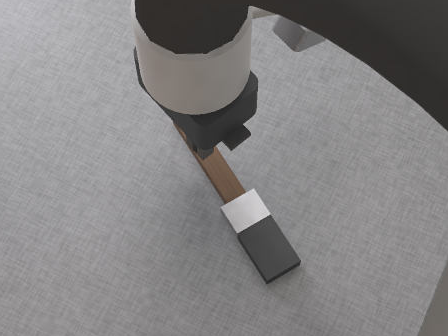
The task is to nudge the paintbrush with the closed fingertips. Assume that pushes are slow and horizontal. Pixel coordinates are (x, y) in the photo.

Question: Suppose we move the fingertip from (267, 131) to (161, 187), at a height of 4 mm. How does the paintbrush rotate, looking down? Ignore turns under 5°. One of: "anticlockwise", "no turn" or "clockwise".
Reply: anticlockwise
